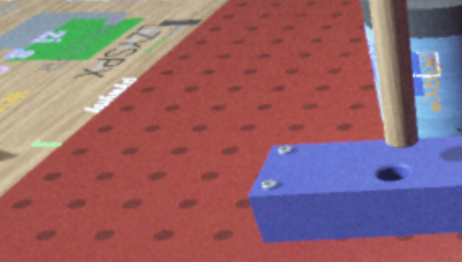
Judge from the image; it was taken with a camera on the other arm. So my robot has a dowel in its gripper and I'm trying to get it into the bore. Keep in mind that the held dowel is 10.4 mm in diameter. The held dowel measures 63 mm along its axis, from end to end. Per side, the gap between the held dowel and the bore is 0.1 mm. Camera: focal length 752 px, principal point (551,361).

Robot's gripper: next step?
Swing the dowel's top 4° left and 2° towards the camera, pivoting on its tip. Move the dowel 4.5 mm left and 2.6 mm towards the camera. Then guide it straight in.

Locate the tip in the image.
(402,142)

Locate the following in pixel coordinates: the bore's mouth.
(393,172)

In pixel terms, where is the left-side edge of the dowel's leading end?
(387,143)

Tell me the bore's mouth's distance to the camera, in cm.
25.5 cm

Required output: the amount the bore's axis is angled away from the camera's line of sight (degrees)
63°

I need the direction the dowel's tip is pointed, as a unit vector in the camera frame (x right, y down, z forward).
[-0.03, 0.78, 0.63]

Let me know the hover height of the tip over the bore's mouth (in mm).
8.5 mm

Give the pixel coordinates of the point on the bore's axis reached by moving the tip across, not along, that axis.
(388,147)

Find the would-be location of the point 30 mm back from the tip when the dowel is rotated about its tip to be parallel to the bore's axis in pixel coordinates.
(385,45)

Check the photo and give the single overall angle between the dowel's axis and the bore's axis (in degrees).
4°
